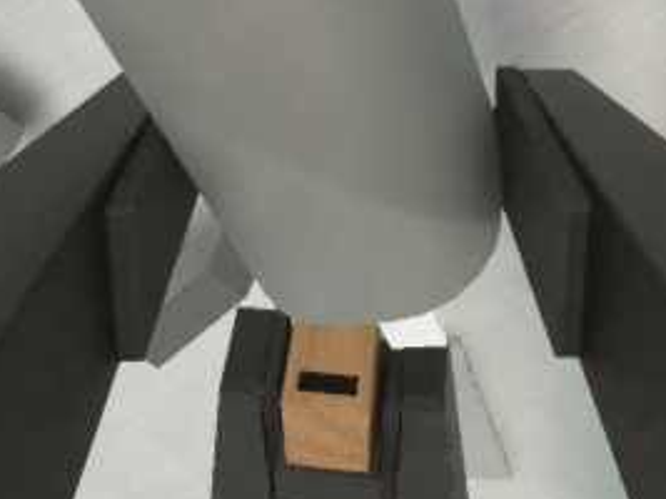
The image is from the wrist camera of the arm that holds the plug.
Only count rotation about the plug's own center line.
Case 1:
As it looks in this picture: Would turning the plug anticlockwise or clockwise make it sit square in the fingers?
anticlockwise
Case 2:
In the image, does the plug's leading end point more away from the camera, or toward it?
away
